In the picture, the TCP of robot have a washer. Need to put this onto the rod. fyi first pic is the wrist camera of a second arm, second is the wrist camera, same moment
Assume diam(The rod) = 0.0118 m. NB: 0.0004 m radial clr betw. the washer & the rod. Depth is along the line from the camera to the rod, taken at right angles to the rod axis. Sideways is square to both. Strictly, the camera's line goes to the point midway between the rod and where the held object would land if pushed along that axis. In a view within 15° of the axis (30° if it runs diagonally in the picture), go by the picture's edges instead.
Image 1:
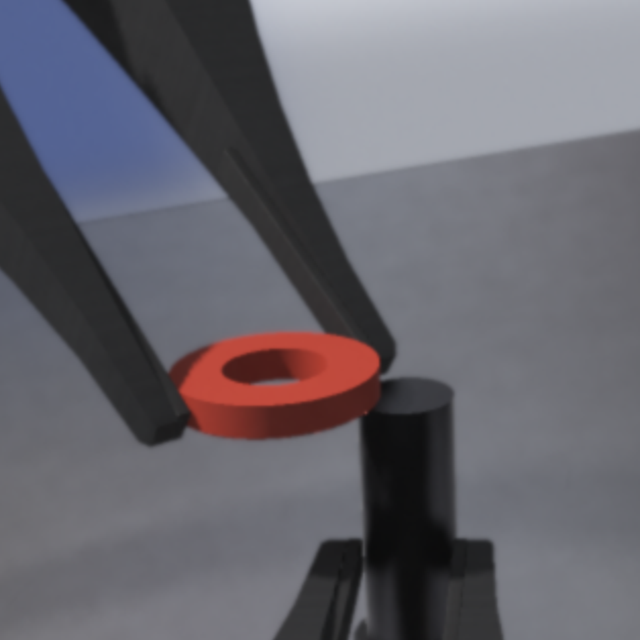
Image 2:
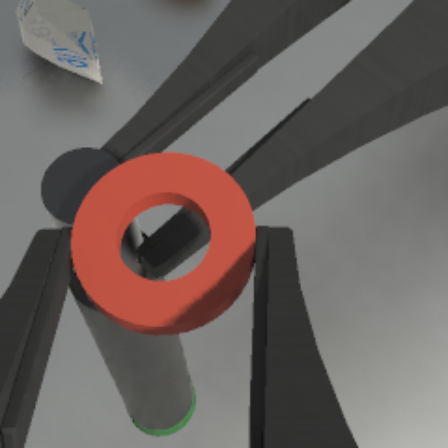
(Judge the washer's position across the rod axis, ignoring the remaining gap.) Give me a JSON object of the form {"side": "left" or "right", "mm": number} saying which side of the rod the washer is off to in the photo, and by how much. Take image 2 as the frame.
{"side": "right", "mm": 8.3}
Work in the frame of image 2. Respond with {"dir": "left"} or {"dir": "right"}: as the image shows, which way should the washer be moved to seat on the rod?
{"dir": "left"}
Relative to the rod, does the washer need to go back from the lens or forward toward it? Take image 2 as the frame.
Back from the lens, 12.7 mm.
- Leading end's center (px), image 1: (277, 399)
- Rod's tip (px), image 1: (405, 394)
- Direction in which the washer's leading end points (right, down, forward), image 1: [0.00, 0.96, 0.29]
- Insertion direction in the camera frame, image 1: [0.00, 0.96, 0.29]
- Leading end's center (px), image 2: (166, 247)
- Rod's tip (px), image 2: (83, 185)
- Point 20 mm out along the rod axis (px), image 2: (59, 120)
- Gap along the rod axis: 0.1 mm
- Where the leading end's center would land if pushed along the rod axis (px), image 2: (166, 247)
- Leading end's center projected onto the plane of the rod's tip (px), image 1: (277, 400)
